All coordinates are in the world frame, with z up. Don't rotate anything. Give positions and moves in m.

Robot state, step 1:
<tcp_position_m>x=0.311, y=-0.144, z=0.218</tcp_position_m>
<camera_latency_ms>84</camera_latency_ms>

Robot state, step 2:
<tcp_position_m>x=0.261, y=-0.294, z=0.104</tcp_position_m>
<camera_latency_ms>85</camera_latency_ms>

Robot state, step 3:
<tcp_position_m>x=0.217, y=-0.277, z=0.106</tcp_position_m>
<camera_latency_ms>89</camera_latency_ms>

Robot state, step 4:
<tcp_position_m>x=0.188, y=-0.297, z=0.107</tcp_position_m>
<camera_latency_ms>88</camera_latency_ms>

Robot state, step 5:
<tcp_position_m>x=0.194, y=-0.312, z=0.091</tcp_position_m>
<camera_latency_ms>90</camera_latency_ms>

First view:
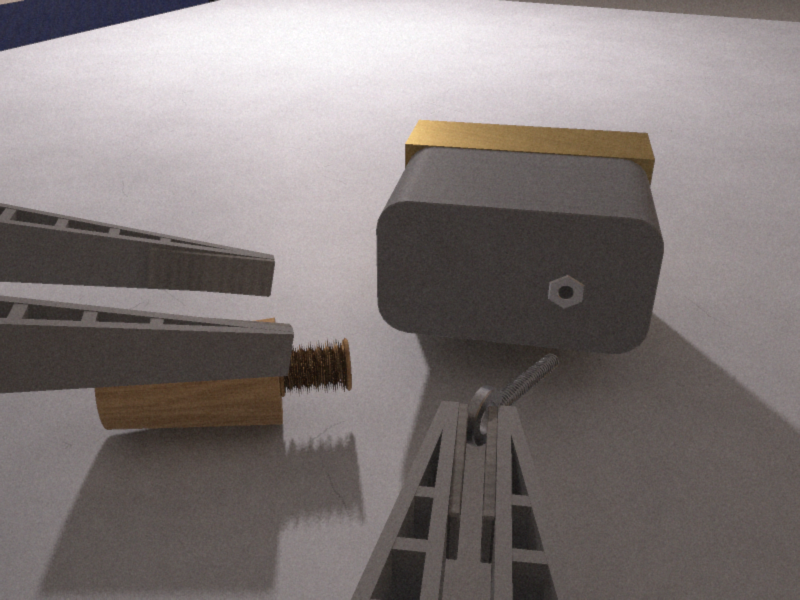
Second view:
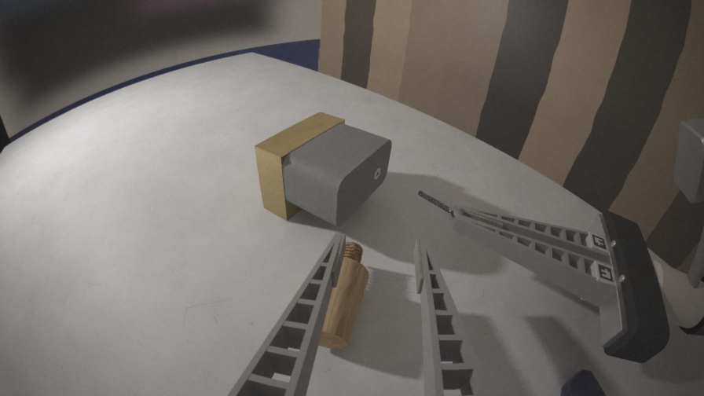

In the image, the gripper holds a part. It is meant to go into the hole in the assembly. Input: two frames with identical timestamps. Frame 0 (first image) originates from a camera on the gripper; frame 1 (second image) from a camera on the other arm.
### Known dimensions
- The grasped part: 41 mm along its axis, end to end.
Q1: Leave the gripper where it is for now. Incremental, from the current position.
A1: x=0.000, y=0.000, z=0.000
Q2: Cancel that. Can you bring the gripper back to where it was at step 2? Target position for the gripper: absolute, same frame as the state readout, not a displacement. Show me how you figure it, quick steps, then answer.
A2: Now at x=0.194, y=-0.312, z=0.091
Move by x=0.067, y=0.018, z=0.013
x: 0.194 + 0.067 = 0.261
y: -0.312 + 0.018 = -0.294
z: 0.091 + 0.013 = 0.104
=> x=0.261, y=-0.294, z=0.104
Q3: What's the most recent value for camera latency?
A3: 90 ms
